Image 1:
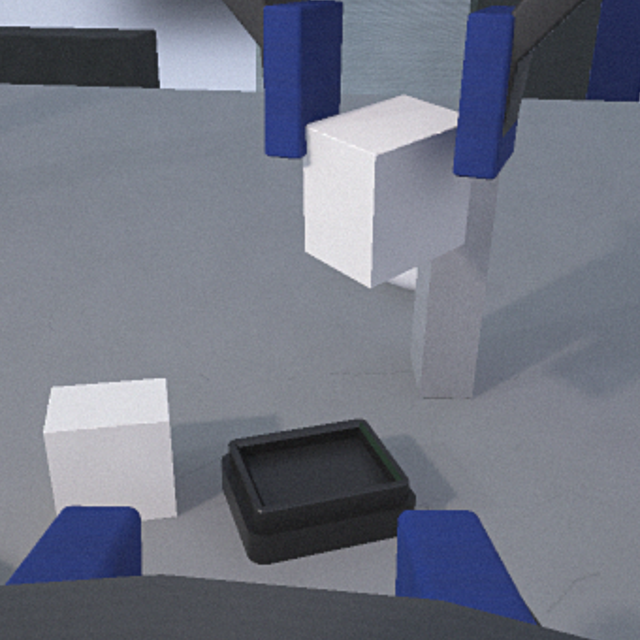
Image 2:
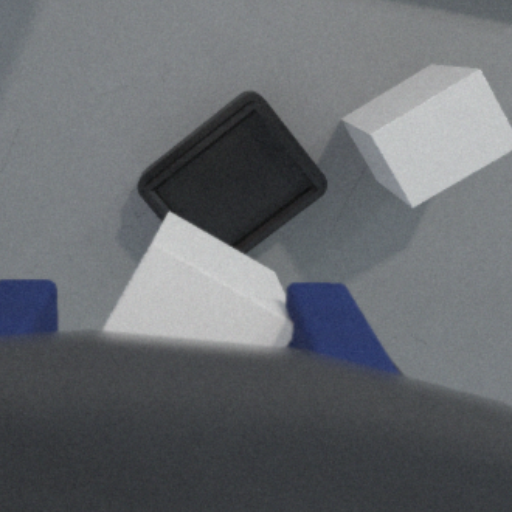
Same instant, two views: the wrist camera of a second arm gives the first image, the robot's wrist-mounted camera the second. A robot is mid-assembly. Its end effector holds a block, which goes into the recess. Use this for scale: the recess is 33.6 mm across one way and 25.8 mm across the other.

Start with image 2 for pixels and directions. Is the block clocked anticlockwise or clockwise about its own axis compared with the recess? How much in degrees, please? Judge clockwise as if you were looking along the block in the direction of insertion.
21.6° anticlockwise

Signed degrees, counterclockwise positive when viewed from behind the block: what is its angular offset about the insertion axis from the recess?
+21.6

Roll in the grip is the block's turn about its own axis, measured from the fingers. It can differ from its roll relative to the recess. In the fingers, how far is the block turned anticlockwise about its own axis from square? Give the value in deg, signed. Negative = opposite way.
-29.2

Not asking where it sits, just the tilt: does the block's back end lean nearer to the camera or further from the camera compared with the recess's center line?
Nearer

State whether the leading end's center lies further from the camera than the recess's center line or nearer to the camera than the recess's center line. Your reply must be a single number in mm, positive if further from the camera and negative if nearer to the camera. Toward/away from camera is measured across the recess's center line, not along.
6.8

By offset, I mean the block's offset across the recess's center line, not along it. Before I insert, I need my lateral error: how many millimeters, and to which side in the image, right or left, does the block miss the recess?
13.2 mm, left

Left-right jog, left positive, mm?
-13.2 mm
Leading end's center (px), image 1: [384, 248]
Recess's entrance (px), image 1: [315, 460]
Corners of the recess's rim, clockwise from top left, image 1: [239, 443], [358, 423], [397, 478], [265, 503]
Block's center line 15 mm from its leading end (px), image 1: [387, 186]
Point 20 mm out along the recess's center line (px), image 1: [317, 392]
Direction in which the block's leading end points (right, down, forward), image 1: [0.02, 0.82, 0.57]
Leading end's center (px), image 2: [180, 312]
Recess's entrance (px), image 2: [233, 191]
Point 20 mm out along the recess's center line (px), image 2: [238, 212]
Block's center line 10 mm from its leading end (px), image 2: [177, 331]
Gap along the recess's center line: 56.0 mm
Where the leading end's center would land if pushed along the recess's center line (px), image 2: [186, 219]
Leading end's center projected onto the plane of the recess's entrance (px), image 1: [372, 454]
